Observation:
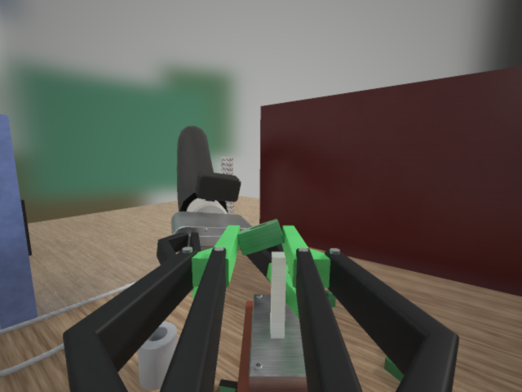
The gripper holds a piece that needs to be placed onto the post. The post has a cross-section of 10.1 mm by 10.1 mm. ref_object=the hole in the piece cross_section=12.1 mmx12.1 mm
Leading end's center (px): (264, 245)
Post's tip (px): (278, 254)
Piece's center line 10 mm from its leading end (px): (259, 231)
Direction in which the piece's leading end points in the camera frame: [0.31, 0.95, -0.04]
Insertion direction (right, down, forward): [-0.01, 0.99, 0.15]
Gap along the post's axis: 9.7 mm
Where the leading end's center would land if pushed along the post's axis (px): (264, 258)
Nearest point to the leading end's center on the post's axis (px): (279, 241)
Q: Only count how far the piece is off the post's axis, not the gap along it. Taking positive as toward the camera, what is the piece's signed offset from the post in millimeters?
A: +8.4 mm
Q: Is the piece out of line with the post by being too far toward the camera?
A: Yes
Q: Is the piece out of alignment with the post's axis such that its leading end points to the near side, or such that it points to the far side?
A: Near side
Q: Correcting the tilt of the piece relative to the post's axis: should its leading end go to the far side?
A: Yes
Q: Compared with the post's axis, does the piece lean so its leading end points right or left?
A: Right
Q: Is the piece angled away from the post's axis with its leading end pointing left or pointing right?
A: Right
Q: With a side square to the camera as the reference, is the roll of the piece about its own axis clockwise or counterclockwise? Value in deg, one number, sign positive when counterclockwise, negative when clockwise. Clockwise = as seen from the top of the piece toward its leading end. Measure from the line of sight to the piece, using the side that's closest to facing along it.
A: -3.9
